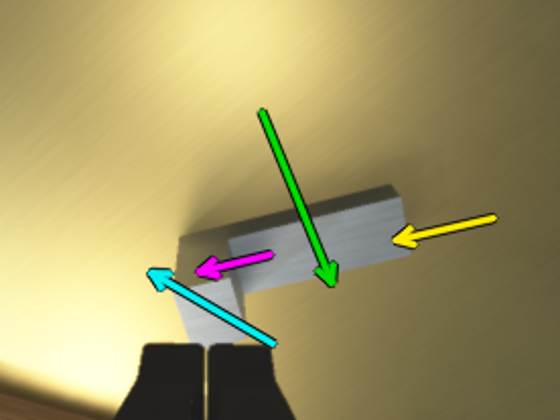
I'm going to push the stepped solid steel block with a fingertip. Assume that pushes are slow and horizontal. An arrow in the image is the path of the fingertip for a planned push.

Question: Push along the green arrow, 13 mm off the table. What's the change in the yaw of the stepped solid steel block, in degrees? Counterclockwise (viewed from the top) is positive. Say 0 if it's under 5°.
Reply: -51
